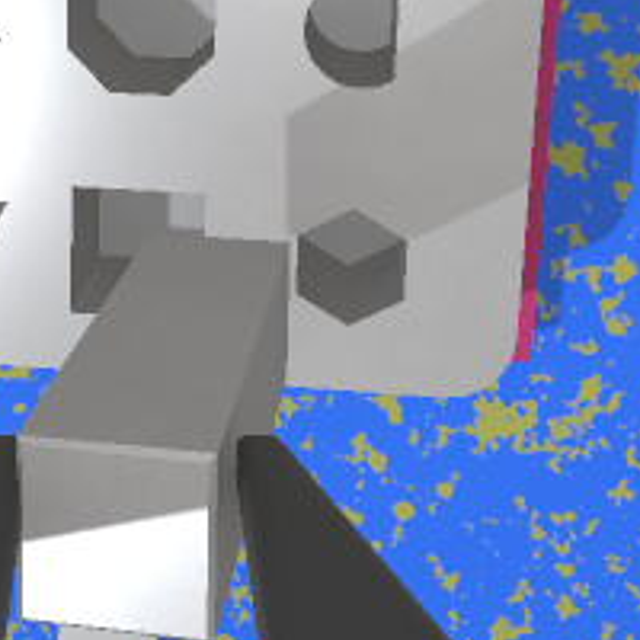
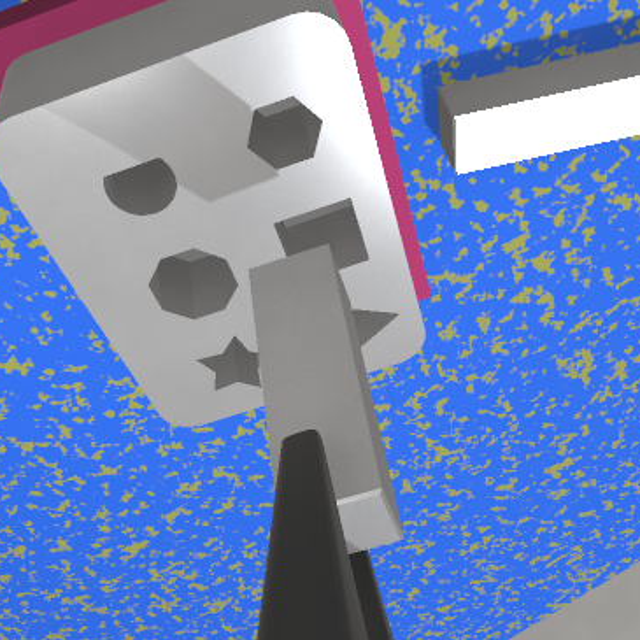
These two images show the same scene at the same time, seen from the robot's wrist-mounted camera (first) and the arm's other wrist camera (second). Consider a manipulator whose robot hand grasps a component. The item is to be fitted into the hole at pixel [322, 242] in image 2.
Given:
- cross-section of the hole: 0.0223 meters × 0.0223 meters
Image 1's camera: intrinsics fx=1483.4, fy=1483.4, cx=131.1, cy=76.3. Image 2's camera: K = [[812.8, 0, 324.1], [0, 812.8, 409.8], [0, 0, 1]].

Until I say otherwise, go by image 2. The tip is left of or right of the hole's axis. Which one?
left
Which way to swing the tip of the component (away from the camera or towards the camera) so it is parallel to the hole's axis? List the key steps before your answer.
Tip at [300, 283]
50 mm back along its center line: [330, 450]
If it were straight, that would be at [333, 439]
The difference has a component of 10.4 px away from the camera
At about 3.2 px/mm, that's 10.4 / 3.2 = 3.2 mm
Its tail end leans asin(3.2 / 50) = 4° that way, so its tip points towards the camera
=> away
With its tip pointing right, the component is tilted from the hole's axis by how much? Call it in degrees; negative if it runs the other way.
2
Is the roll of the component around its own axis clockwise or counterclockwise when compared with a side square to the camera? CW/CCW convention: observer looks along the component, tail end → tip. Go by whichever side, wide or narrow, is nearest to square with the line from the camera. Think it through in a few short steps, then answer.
Across its tip, its midline runs from [264, 295] to [336, 272]
Square to the camera, that would run from [263, 290] to [337, 277]
So it's rolled about 10° counterclockwise
=> counterclockwise
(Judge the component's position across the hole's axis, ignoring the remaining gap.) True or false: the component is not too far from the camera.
True
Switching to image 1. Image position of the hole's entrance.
[137, 254]
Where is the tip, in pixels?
[219, 303]
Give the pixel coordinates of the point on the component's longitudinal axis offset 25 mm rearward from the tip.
[189, 370]
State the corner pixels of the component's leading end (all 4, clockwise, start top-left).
[156, 236], [285, 245], [282, 369], [155, 358]
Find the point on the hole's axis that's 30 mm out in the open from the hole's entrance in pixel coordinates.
[108, 323]
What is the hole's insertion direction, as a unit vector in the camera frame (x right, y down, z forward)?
[0.14, -0.22, 0.96]
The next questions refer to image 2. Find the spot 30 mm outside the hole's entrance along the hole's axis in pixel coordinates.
[340, 309]
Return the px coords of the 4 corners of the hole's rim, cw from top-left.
[273, 223], [350, 197], [369, 259], [297, 283]
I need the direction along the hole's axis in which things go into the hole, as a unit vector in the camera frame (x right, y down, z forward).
[-0.15, -0.72, 0.67]
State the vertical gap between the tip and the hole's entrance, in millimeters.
35.6
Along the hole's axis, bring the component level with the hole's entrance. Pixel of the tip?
[283, 202]
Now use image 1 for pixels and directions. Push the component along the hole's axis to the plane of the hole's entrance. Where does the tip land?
[238, 222]
